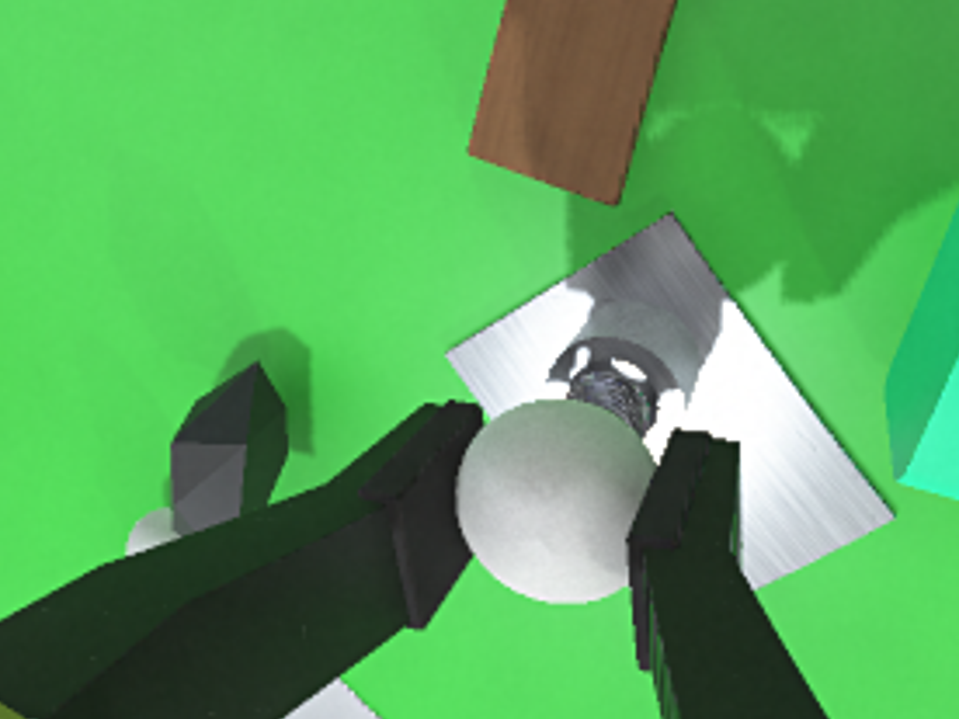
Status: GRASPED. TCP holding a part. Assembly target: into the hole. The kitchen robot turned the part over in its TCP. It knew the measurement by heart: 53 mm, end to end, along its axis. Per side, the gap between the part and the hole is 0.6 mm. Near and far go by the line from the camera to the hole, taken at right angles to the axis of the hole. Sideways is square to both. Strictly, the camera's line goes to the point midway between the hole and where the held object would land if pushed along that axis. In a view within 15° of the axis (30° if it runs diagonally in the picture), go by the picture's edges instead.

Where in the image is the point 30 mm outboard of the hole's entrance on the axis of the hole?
[571, 475]
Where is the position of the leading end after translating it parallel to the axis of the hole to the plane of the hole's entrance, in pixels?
[612, 403]
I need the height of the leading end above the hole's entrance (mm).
4 mm
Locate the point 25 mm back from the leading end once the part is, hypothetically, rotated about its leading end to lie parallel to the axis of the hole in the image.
[572, 472]
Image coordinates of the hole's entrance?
[613, 402]
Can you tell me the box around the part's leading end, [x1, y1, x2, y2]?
[568, 374, 648, 447]
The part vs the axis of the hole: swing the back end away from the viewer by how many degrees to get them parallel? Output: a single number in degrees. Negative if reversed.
3
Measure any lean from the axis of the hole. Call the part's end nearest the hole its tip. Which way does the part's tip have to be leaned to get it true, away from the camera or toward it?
Toward
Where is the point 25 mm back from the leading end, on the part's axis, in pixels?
[578, 468]
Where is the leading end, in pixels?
[608, 411]
